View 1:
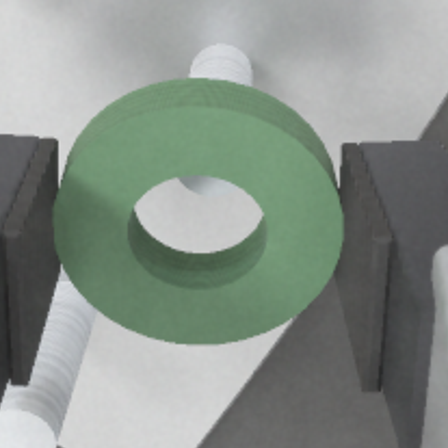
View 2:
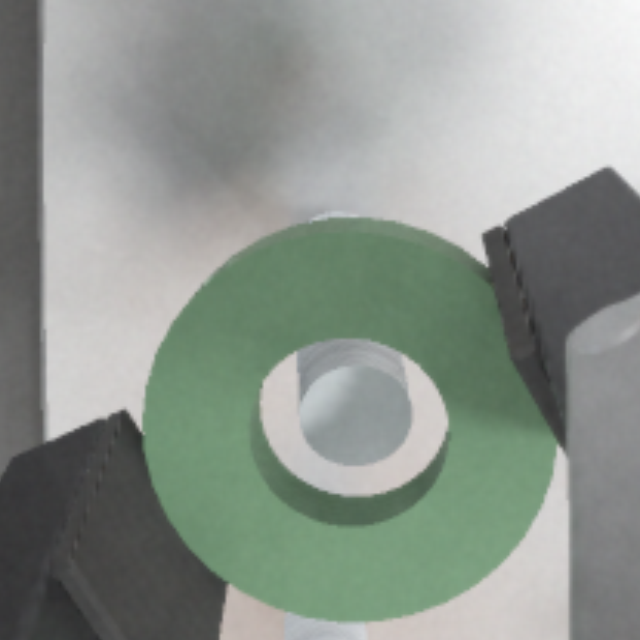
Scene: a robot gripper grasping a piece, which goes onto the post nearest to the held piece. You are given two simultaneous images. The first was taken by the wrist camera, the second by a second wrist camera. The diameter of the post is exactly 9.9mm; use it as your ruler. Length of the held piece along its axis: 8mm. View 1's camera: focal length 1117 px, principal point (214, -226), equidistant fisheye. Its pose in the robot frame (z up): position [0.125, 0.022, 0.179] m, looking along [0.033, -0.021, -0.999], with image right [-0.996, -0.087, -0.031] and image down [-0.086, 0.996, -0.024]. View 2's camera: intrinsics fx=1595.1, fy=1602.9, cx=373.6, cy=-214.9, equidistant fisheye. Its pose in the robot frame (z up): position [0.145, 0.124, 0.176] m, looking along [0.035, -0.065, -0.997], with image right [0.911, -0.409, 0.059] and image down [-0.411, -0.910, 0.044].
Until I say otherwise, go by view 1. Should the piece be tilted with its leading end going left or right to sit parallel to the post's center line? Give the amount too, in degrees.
right, 2°

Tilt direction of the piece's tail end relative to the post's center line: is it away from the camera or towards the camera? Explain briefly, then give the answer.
If it were straight, the piece would be seen about 21° from end-on
It's seen about 31° from end-on
Its tail end leans 31 - 21 = 10° away from the camera, so its leading end points towards the camera
Final answer: away

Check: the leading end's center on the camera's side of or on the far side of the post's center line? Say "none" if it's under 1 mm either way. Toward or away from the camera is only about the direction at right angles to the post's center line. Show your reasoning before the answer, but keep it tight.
View 1: leading end at (199, 199), post at (212, 159)
View 2: leading end at (354, 408), post at (356, 416)
Let g be the gap along the axis, d the offset away from view 1's camera, and s the offset to the right in view 1
s ≈ -1.0 mm
In view 1 it looks 4.9 mm out along the axis: 0.32 g + 0.95 d + 0.01 s = 4.9
In view 2 it looks -0.7 mm out along the axis: 0.43 g - 0.86 d + 0.27 s = -0.7
Solving: g = 5.6 mm, d = 3.3 mm
Final answer: far side
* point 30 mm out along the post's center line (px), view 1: (202, 255)
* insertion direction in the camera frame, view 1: [0.03, 0.02, 1.00]
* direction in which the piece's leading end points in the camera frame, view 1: [0.02, -0.17, 0.99]
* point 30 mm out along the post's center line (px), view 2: (377, 594)
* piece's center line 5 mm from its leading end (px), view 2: (350, 424)
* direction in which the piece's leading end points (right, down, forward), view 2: [0.05, 0.12, 0.99]
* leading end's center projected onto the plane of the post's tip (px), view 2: (351, 381)
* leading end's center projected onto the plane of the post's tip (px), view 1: (201, 183)

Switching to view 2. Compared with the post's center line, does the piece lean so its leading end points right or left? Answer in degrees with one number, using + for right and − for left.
5
